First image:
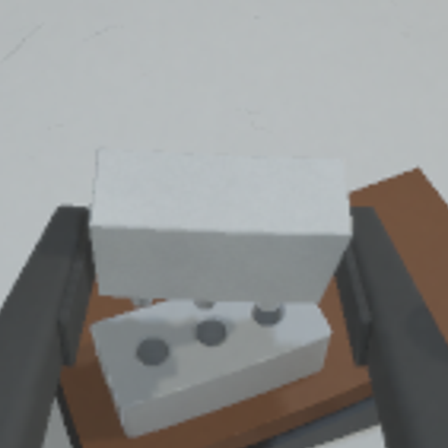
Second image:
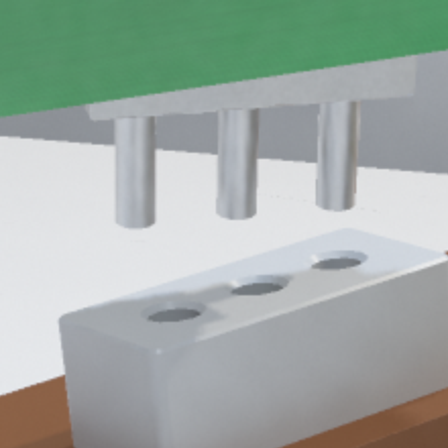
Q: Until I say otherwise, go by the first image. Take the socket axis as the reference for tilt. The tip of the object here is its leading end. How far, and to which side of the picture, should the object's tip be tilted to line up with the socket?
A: 4° to the right

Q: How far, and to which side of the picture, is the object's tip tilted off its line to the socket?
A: 4° to the left

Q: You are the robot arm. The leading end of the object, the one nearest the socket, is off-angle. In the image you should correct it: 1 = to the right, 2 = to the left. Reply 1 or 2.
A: 1

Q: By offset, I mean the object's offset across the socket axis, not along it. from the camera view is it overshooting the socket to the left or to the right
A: to the left

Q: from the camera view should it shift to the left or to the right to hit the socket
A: to the right

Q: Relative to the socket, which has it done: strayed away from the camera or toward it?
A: away

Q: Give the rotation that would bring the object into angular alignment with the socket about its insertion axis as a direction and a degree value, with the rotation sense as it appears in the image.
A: anticlockwise 22 deg

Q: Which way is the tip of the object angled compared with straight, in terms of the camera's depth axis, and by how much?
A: Away from the camera, 10°
